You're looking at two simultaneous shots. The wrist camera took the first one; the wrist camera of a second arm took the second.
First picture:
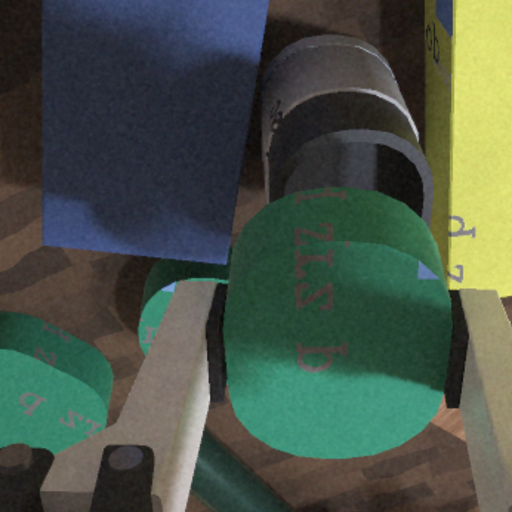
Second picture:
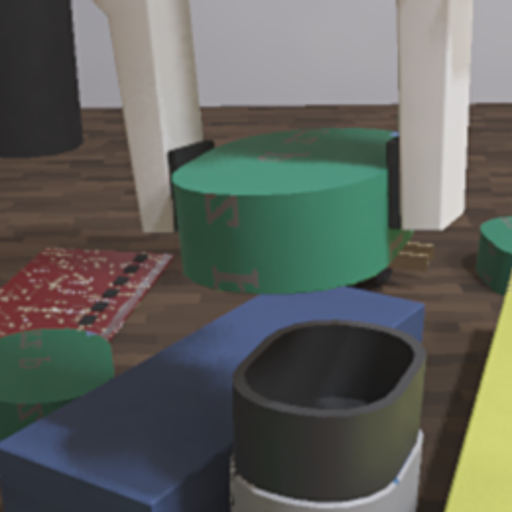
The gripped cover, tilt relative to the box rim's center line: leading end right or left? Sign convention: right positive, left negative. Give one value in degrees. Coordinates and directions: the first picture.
4

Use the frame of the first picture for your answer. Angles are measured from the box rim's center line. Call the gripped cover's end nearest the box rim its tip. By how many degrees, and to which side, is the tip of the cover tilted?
4° to the right

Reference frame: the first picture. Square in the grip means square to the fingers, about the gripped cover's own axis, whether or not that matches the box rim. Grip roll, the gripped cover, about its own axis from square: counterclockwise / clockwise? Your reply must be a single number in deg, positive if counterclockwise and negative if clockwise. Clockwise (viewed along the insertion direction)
1

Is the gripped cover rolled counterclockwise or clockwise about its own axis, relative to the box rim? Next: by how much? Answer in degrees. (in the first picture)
1° counterclockwise

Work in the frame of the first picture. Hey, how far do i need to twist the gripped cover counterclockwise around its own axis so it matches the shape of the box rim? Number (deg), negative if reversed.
-1

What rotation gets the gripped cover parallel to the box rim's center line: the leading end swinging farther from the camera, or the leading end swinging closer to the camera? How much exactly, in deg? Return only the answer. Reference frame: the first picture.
1° closer

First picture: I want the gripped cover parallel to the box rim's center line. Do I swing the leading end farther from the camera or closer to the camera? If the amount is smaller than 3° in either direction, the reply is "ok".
ok
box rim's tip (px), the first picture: (352, 226)
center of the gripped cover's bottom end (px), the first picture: (334, 301)
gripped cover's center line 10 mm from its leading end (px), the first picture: (336, 333)
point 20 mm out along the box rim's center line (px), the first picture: (365, 278)
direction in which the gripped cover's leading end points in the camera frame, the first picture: [-0.03, -0.58, 0.81]
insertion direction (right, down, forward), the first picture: [-0.11, -0.58, 0.81]
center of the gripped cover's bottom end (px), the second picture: (300, 248)
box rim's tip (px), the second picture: (331, 363)
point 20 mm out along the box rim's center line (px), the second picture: (334, 273)
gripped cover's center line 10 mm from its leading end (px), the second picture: (297, 199)
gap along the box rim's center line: 25 mm
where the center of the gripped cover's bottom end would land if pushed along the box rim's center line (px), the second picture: (298, 361)
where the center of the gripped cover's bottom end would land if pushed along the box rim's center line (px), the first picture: (322, 234)
